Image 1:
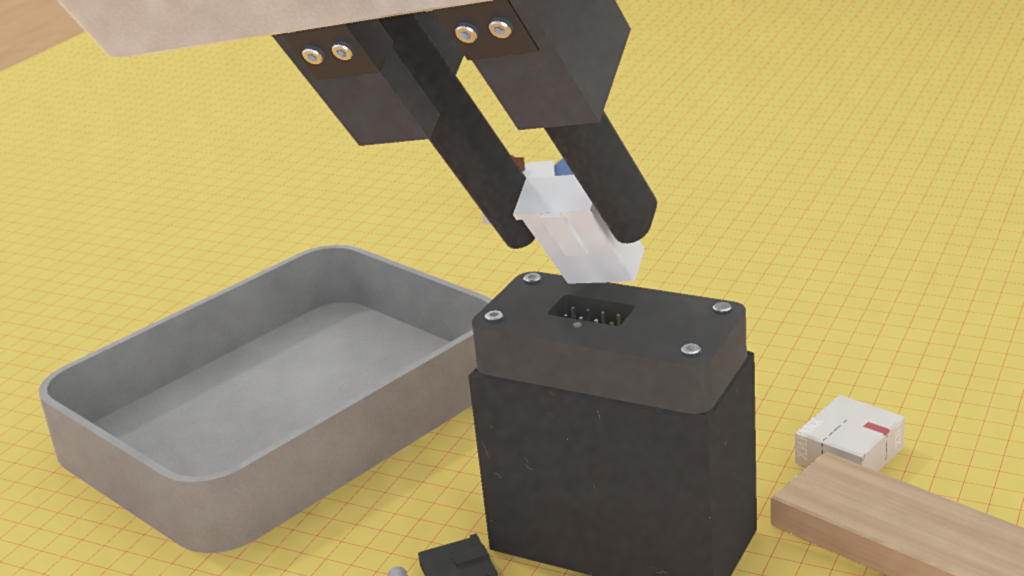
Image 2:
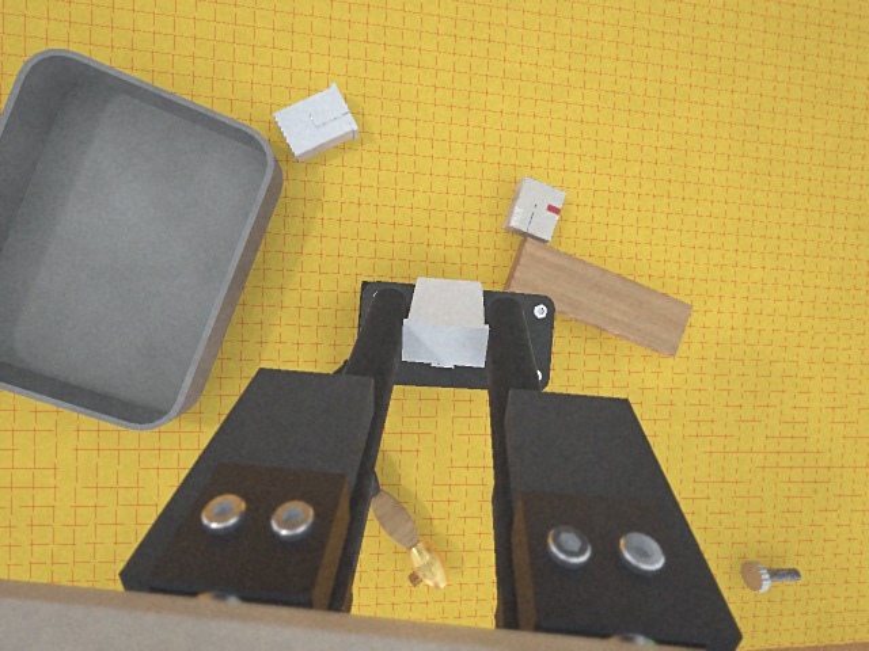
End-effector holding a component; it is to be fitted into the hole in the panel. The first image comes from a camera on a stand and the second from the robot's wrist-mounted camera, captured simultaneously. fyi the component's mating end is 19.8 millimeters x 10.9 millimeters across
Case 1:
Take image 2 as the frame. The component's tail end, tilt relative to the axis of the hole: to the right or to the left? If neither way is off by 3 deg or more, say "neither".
left

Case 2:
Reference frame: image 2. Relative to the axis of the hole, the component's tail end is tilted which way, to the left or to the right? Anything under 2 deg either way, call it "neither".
left

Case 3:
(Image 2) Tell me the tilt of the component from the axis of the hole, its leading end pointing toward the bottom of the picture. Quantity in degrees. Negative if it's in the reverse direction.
-27

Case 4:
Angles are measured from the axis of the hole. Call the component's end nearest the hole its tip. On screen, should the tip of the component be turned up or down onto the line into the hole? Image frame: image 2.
down

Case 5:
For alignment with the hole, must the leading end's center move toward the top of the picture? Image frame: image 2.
no

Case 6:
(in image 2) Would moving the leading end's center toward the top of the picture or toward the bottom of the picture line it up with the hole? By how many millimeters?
down, 12.0 mm

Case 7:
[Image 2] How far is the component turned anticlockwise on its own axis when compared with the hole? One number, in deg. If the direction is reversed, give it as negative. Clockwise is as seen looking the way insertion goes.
+3

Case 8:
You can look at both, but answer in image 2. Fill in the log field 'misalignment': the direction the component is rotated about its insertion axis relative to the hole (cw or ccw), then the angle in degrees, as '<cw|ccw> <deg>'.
ccw 3
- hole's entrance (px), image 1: [591, 309]
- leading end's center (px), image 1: [605, 265]
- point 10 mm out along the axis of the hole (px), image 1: [588, 274]
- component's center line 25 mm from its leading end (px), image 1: [565, 205]
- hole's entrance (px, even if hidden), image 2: [444, 333]
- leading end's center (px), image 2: [448, 295]
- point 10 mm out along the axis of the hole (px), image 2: [450, 335]
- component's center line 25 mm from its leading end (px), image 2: [445, 336]
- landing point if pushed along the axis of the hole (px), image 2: [444, 296]
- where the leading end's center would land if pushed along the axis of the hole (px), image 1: [607, 287]

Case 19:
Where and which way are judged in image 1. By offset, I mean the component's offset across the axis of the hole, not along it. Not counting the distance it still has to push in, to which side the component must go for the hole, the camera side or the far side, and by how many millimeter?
To the camera side, 11.2 mm.

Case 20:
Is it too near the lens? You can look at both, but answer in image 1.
No
